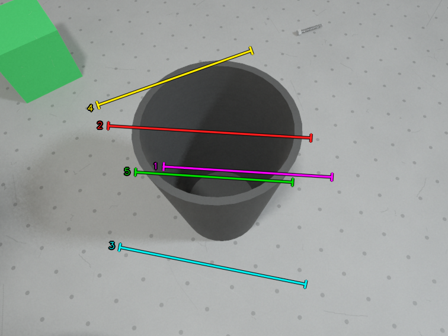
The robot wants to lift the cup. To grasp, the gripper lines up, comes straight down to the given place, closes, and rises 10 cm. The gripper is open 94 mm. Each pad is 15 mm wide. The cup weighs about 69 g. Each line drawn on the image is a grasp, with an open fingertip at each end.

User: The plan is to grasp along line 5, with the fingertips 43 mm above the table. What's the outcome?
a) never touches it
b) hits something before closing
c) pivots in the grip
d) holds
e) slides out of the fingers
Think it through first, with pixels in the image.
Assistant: Open fingertips: (135, 172) and (292, 182)
Way in: clear.
The fingers overlap it by 56 mm from their tips.
Width at the pads: 73 mm
Once gripped, the pads press on it head-on.
Weight: about 69 g
Center of mass: (220, 174), 1 mm horizontally from the middle of where it's gripped
The pads can hold that.
Answer: d
